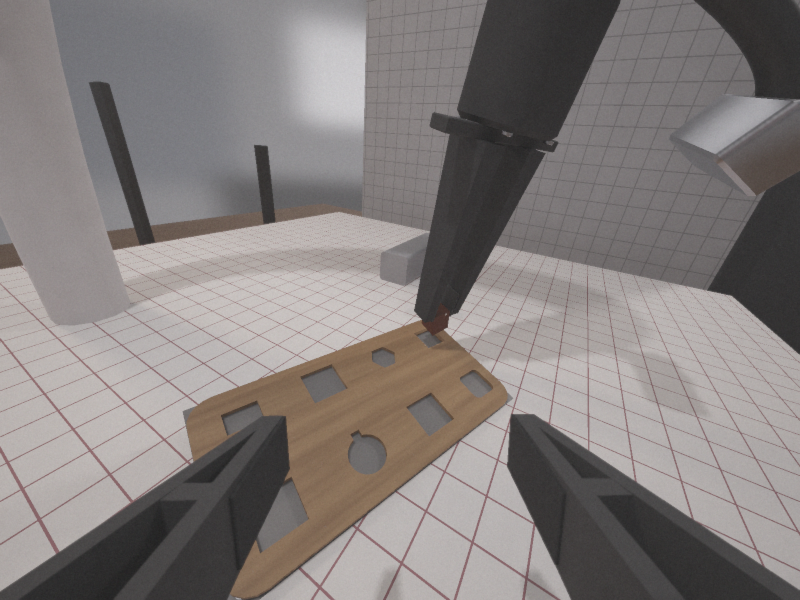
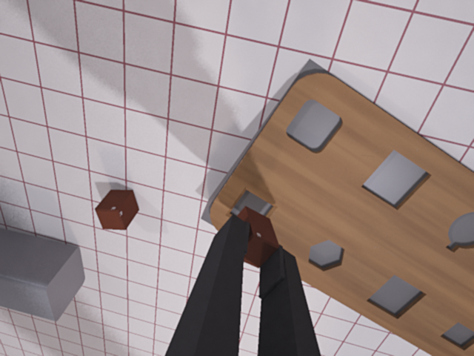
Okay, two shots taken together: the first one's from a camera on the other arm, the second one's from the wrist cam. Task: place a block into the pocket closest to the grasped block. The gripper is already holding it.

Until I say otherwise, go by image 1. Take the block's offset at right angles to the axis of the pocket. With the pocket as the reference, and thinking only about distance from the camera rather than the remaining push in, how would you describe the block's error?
Further from the camera than the target
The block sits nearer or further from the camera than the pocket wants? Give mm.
Further, 1 mm.
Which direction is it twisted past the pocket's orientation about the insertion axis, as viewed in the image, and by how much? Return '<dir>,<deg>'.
clockwise,4
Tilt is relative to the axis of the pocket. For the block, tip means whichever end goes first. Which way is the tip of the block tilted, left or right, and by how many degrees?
Right, 9 degrees
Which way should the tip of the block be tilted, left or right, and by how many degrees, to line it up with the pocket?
Left, 9 degrees
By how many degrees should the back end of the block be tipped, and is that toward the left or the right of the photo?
9°, toward the right.
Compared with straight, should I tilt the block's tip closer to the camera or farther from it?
Closer to the camera.
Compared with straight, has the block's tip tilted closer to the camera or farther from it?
Farther from the camera.
